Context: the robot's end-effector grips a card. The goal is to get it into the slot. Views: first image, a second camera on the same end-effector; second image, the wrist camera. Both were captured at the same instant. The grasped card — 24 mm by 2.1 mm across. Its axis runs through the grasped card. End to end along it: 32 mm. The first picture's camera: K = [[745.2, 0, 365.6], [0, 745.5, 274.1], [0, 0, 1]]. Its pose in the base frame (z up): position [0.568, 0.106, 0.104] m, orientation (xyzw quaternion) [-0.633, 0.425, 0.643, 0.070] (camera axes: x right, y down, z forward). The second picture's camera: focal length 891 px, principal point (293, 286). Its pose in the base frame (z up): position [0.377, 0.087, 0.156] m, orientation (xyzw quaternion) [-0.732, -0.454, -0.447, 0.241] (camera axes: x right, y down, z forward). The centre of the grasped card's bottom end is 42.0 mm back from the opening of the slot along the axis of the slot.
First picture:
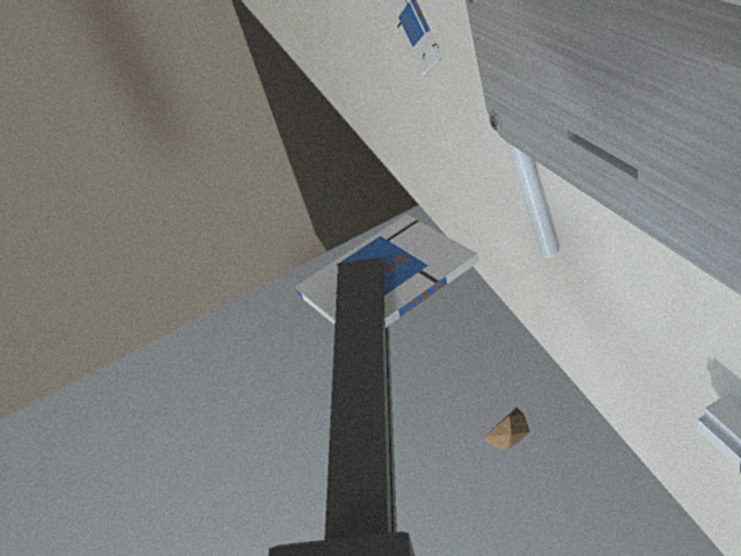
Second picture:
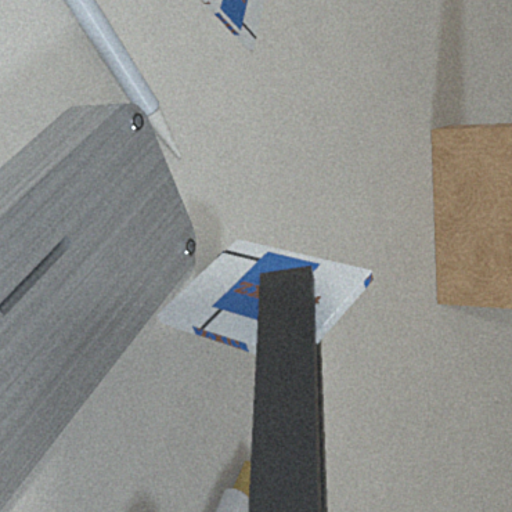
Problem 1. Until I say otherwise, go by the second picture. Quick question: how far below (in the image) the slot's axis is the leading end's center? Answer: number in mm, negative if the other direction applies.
-0.9
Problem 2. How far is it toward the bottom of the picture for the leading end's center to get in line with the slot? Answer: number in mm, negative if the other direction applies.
+0.9
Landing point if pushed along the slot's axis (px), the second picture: (37, 269)
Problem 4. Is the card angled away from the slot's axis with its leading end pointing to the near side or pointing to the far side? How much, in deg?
Far side, 8°
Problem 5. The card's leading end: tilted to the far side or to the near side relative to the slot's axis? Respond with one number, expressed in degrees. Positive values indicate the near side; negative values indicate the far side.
-8
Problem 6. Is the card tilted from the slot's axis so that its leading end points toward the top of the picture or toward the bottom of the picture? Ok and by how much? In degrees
Up, 9°
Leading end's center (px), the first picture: (441, 236)
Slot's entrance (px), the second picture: (36, 273)
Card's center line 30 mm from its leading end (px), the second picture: (326, 314)
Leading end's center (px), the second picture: (199, 279)
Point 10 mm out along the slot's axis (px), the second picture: (72, 276)
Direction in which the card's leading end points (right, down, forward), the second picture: [-0.78, -0.21, 0.59]
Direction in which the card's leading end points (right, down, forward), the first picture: [0.78, -0.52, 0.34]
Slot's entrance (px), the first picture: (600, 153)
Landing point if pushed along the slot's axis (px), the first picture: (598, 153)
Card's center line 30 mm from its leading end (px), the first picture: (333, 309)
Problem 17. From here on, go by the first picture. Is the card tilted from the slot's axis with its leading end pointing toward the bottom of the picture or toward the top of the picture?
Up
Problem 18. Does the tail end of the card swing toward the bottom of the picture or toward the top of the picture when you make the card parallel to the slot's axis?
Up
